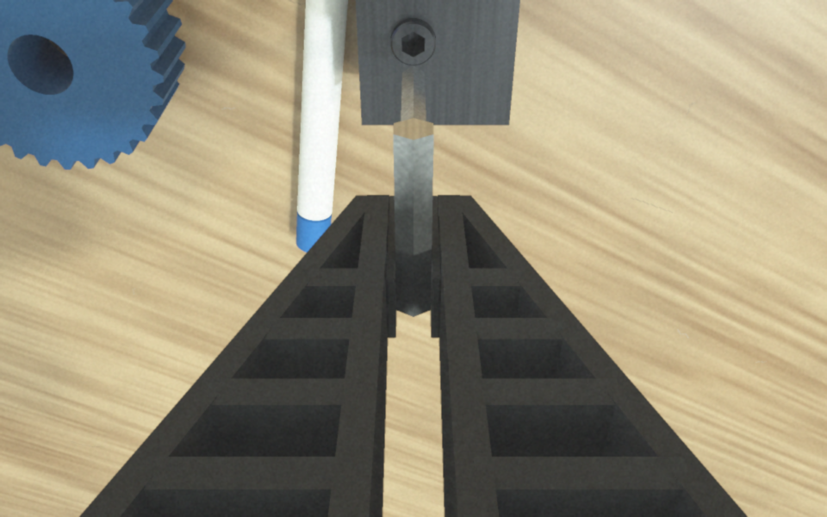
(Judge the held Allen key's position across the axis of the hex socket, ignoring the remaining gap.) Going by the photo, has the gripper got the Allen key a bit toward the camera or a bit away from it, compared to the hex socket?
A bit away from the camera, 2.3 mm.
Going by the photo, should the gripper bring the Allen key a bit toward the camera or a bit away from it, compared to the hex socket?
A bit toward the camera, 2.3 mm.
